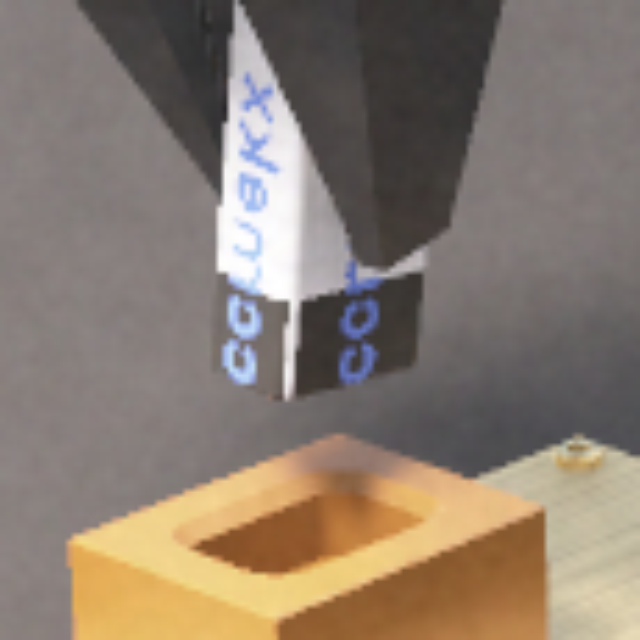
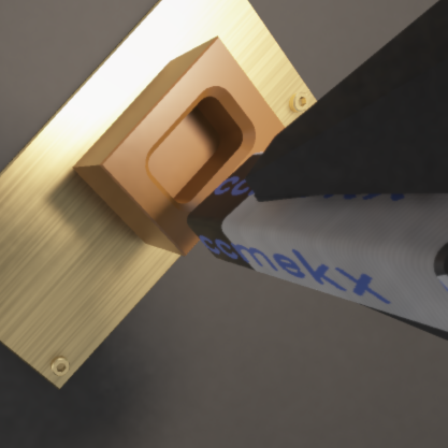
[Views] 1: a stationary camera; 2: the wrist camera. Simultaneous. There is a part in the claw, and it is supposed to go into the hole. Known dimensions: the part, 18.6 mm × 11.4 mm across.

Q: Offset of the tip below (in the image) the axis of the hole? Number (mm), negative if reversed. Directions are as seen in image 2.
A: +11.1
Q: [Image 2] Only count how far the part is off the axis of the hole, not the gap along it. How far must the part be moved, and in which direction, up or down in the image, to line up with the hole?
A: 11.1 mm up
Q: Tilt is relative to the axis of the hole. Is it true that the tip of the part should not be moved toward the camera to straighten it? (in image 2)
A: No
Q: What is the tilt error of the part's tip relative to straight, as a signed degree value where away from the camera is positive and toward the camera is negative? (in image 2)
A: +6°
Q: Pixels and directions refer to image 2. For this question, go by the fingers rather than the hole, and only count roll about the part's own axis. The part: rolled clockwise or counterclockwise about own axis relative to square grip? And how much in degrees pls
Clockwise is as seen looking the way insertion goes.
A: 0°
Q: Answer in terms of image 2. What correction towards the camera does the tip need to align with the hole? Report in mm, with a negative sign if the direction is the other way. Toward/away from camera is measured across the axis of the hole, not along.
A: -0.6
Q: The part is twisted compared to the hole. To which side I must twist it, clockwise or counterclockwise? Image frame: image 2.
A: Counterclockwise
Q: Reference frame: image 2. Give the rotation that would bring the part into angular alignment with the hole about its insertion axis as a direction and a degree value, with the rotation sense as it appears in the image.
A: anticlockwise 3 deg
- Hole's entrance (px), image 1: [308, 520]
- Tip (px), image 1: [314, 365]
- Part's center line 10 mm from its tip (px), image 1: [321, 271]
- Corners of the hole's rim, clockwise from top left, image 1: [176, 534], [337, 470], [439, 507], [278, 573]
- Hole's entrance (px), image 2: [201, 150]
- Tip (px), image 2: [237, 206]
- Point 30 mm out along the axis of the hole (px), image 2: [354, 133]
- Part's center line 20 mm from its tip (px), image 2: [340, 215]
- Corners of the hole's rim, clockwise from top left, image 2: [216, 87], [254, 137], [188, 210], [146, 163]
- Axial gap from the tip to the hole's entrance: 11.7 mm
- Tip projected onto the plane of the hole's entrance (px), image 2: [195, 202]
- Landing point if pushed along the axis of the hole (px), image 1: [318, 476]
